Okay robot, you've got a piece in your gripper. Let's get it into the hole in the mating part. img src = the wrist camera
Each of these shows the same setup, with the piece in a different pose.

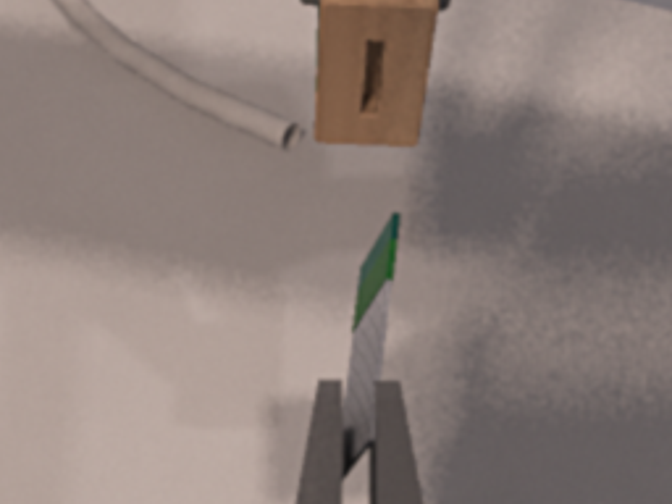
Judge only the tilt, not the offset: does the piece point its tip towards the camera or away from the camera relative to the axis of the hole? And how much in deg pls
0.5 deg away
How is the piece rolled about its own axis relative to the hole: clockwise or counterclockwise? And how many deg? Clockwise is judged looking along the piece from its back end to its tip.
15.8 deg clockwise
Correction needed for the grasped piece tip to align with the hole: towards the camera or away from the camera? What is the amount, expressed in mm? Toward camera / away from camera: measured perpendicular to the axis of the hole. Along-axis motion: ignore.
4.8 mm towards
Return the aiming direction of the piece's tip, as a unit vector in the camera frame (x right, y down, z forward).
[0.12, -0.80, 0.59]
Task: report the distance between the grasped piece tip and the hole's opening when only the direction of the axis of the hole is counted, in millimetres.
22.7

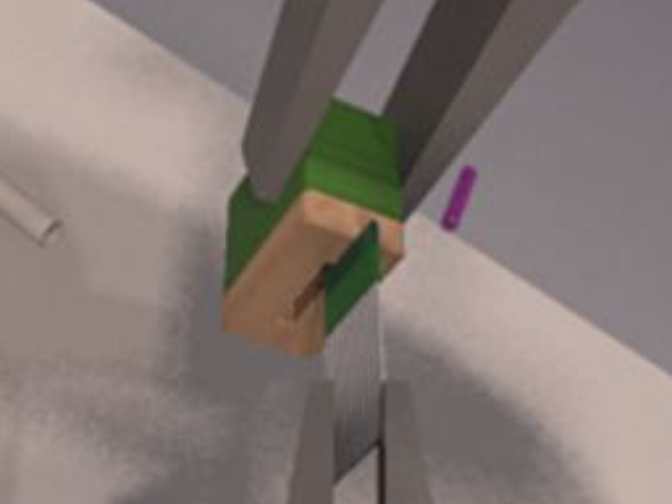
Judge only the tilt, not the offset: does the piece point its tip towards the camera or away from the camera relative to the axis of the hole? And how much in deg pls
2.2 deg away
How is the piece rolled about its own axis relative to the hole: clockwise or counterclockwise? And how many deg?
0.8 deg clockwise
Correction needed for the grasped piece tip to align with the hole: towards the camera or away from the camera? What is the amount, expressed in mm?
9.0 mm away
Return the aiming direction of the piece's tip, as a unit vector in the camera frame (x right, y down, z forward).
[-0.01, -0.75, 0.66]
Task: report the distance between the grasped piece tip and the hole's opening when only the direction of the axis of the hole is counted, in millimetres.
0.4

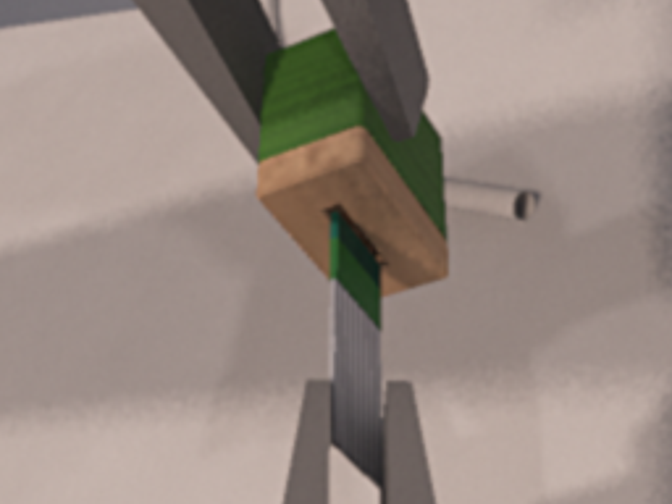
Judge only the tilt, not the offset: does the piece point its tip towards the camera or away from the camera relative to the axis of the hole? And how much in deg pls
0.0 deg
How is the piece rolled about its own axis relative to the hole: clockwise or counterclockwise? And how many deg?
0.0 deg
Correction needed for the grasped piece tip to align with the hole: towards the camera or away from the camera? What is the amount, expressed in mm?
0.1 mm away
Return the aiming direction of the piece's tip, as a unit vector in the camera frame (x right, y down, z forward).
[0.02, -0.81, 0.59]
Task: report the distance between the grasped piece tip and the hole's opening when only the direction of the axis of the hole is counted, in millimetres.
0.1

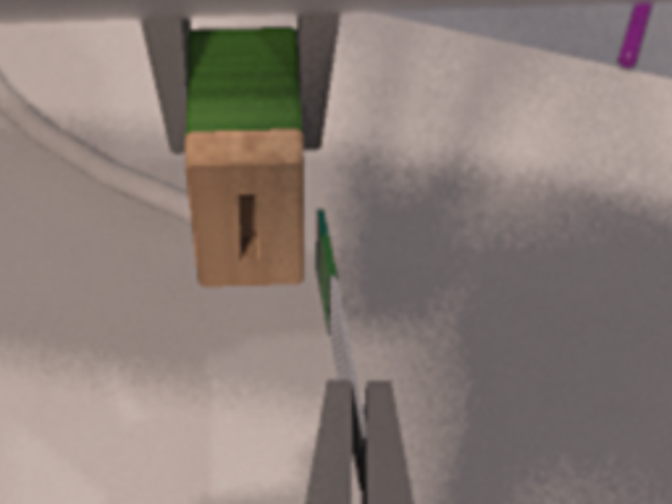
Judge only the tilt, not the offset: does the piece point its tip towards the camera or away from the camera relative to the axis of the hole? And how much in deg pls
0.6 deg towards
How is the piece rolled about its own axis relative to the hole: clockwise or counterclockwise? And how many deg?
0.0 deg
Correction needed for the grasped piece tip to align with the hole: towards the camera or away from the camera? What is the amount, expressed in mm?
5.6 mm away
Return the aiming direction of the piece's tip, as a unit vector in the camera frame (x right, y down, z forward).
[-0.15, -0.81, 0.57]
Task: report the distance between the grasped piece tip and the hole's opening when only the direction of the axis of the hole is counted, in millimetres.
6.6

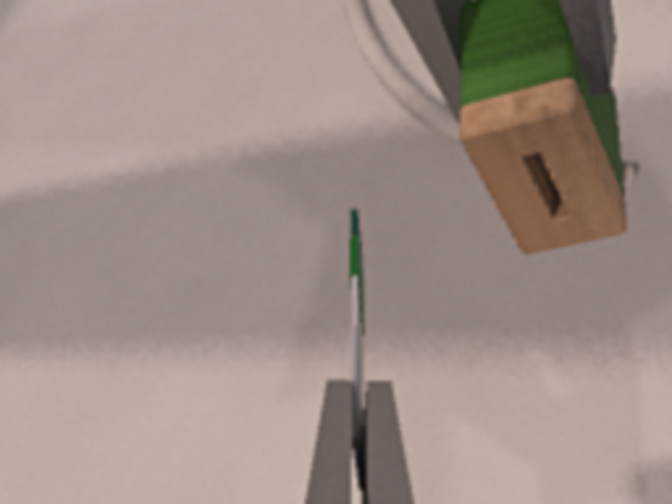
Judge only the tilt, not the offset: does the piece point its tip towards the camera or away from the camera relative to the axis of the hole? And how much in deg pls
1.2 deg away
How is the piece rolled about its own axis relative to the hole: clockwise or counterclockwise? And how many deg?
20.2 deg clockwise
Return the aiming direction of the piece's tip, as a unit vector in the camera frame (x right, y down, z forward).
[0.02, -0.81, 0.59]
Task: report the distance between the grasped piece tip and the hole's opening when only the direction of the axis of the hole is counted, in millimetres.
9.1

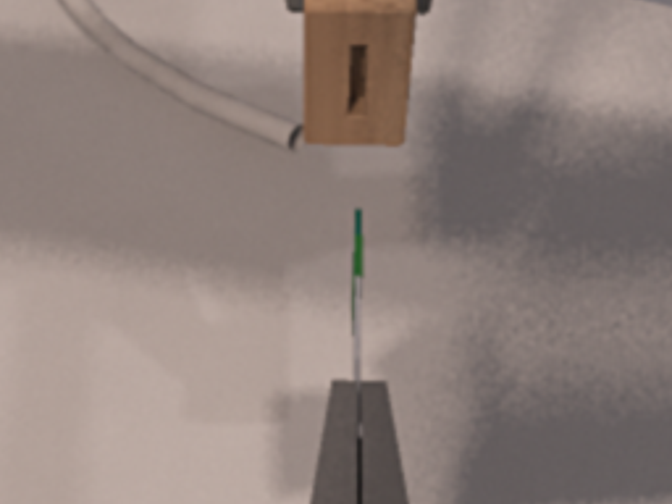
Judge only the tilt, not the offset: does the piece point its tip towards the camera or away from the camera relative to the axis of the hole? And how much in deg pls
0.0 deg
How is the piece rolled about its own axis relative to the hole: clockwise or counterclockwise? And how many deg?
0.0 deg
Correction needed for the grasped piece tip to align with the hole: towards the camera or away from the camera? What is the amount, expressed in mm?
0.0 mm
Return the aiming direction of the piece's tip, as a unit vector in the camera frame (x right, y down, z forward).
[0.02, -0.81, 0.59]
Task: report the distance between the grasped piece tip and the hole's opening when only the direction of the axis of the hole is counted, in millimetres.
26.8

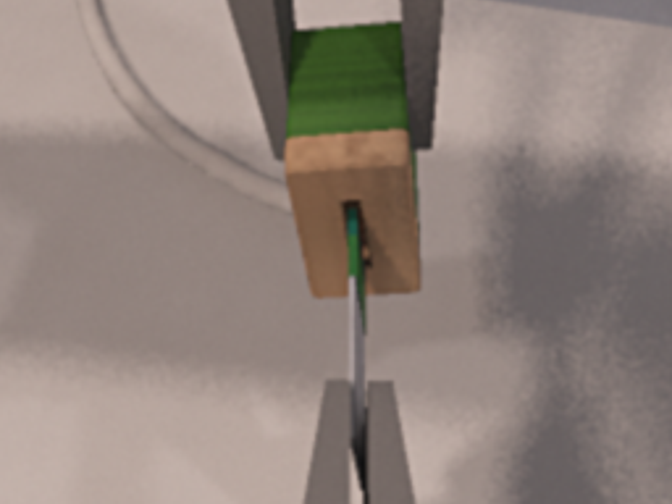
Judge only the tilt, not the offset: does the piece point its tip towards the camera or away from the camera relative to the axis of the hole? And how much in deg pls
0.0 deg
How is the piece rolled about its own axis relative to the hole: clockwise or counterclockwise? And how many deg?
0.3 deg clockwise
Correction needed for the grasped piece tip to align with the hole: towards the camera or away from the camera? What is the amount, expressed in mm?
0.5 mm towards
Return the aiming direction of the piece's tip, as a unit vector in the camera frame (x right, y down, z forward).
[0.02, -0.81, 0.59]
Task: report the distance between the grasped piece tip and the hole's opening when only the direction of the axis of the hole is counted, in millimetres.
0.2

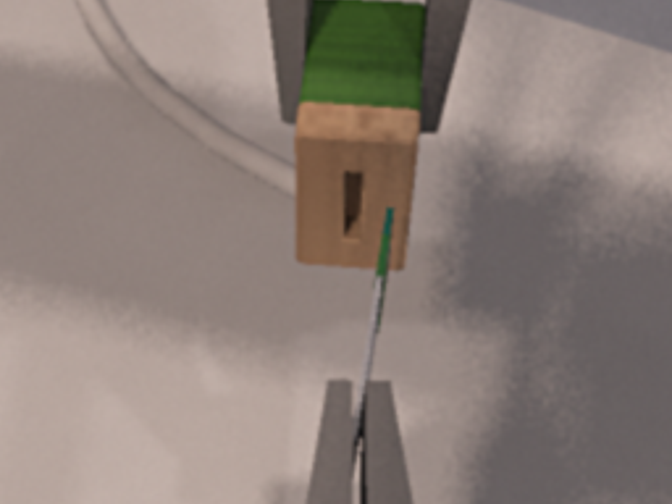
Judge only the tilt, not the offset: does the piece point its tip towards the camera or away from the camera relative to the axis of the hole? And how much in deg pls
1.2 deg towards
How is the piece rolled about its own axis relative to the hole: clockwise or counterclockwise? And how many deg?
0.0 deg
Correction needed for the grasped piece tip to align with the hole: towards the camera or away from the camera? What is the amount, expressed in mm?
0.0 mm
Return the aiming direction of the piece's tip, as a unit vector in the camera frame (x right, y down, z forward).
[0.16, -0.82, 0.55]
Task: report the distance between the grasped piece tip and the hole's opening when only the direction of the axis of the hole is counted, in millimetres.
4.0
